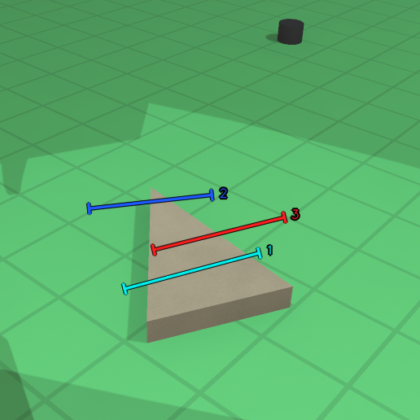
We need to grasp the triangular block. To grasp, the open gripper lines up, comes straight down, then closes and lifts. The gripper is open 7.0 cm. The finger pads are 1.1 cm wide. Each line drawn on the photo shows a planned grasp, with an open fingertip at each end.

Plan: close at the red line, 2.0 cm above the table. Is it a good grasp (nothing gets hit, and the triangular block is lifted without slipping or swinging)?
No
